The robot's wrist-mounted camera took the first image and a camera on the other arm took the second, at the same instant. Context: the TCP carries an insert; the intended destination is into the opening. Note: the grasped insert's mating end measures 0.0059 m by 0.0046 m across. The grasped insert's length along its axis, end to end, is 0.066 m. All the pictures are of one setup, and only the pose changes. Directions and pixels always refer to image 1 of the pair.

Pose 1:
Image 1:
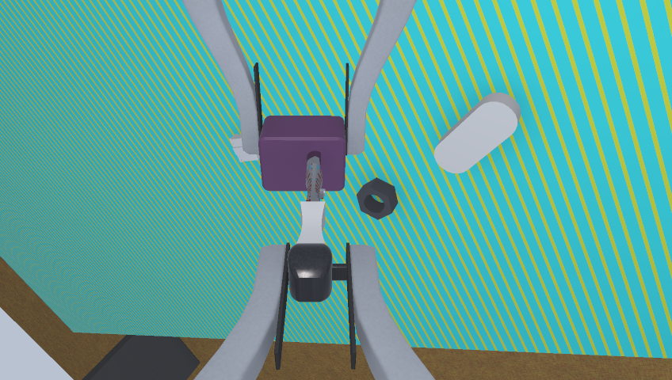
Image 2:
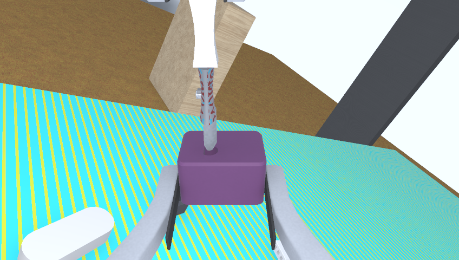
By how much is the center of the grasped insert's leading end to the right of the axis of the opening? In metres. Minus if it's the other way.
0.000

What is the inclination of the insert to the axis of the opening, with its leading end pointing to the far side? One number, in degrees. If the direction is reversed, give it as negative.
0.0

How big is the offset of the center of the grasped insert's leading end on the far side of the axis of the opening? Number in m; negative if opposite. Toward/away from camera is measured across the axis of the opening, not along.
0.000

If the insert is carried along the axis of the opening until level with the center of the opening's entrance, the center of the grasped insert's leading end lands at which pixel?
(315, 158)

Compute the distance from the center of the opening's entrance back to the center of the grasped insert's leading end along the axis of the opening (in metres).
0.001

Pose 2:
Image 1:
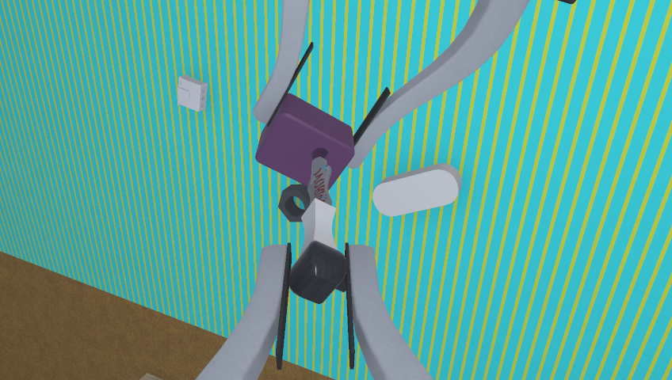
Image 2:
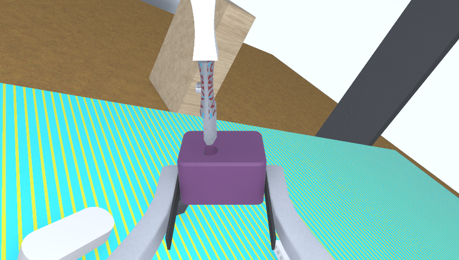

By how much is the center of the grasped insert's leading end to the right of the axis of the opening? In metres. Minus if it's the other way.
0.000

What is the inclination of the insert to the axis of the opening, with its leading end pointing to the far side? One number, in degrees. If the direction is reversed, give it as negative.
0.4

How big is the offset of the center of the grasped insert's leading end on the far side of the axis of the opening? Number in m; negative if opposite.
0.000

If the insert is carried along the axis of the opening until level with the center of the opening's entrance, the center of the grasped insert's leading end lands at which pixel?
(319, 156)

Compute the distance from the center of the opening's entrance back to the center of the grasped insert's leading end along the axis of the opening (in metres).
0.003

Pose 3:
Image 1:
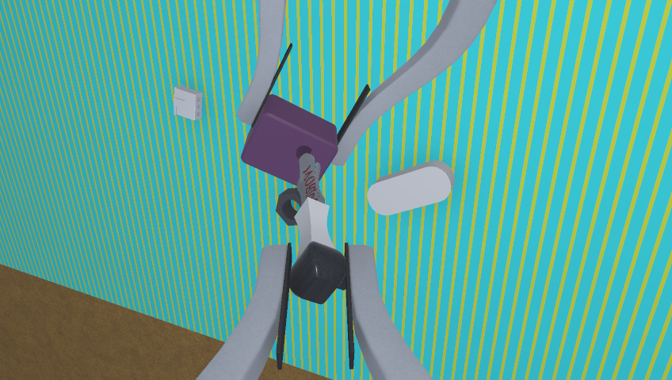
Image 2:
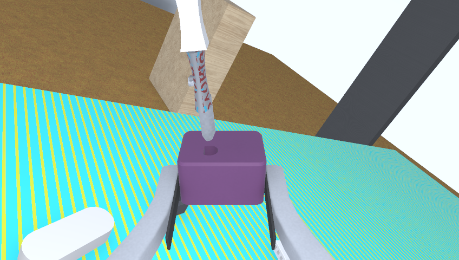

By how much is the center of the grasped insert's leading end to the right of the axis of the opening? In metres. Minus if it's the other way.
0.001

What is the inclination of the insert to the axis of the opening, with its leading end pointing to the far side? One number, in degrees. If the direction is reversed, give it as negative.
-2.2

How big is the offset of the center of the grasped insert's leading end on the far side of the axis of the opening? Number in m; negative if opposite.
-0.003

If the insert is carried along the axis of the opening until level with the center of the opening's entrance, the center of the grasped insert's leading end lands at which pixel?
(307, 147)

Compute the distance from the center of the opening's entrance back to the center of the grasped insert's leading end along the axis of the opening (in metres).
0.007

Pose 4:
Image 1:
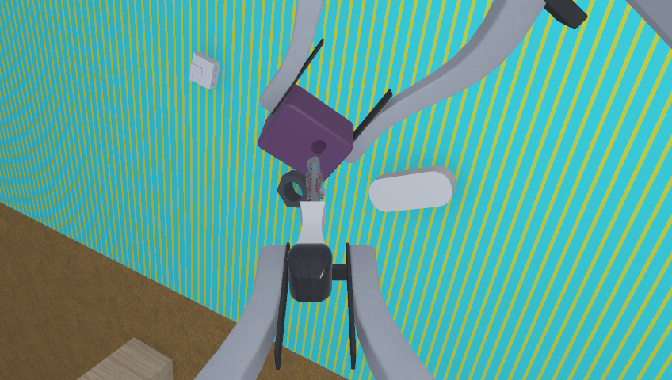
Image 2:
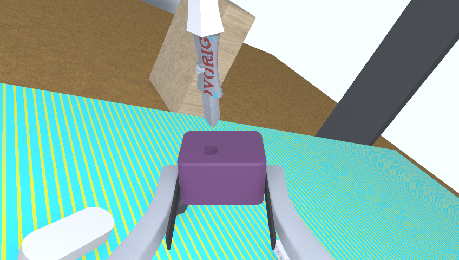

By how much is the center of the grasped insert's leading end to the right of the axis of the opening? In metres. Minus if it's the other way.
-0.001

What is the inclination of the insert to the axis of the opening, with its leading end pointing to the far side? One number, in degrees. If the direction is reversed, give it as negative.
2.3

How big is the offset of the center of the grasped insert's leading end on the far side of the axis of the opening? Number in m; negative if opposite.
-0.001

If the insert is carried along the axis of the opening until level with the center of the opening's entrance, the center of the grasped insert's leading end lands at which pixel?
(317, 144)

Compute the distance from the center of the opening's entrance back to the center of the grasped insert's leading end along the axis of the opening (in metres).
0.012

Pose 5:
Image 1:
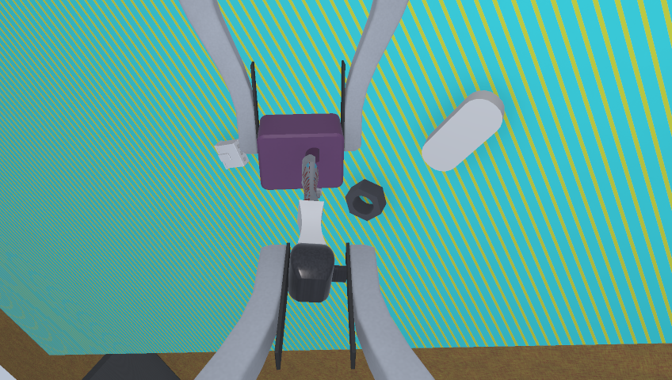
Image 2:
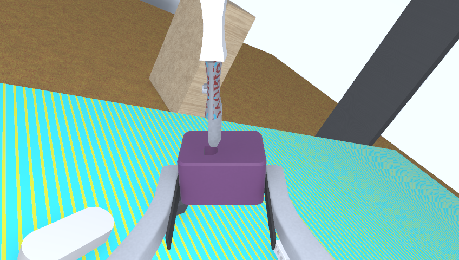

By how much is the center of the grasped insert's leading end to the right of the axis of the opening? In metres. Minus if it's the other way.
-0.002

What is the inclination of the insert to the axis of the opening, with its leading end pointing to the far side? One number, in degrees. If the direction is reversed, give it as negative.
-2.2

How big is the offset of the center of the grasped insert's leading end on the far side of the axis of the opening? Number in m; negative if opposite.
0.000

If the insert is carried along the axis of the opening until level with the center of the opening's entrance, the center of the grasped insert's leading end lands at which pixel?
(309, 154)

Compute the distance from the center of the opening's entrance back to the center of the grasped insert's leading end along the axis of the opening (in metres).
0.002
